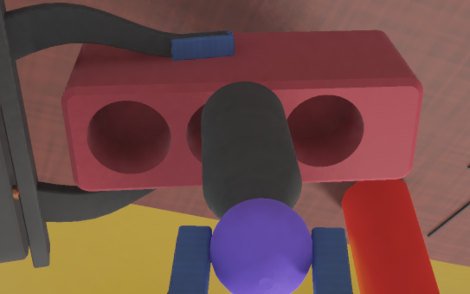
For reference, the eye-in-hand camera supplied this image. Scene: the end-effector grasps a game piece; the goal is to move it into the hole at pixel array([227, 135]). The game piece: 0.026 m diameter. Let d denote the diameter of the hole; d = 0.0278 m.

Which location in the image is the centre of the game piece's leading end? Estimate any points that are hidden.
(243, 119)

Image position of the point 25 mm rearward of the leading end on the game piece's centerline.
(248, 160)

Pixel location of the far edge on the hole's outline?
(231, 170)

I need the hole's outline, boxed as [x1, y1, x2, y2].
[186, 97, 268, 170]

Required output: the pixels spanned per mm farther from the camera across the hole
2.6

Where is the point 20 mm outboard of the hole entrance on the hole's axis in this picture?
(230, 165)

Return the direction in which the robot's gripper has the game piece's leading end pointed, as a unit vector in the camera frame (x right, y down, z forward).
[-0.09, -0.51, 0.86]

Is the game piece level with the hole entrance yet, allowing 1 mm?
no

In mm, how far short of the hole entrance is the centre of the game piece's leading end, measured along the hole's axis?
14 mm

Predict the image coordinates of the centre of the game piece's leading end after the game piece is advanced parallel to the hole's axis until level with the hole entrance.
(240, 99)

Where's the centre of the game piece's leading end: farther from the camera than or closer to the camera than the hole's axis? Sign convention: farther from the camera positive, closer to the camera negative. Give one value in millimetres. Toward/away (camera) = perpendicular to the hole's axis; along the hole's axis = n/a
-13

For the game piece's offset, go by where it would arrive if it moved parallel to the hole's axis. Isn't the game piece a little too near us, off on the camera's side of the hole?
Yes

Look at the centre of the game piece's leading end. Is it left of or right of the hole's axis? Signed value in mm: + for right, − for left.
6

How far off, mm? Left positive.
-6 mm

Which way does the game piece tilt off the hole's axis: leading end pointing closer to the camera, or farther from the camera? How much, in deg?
0 deg
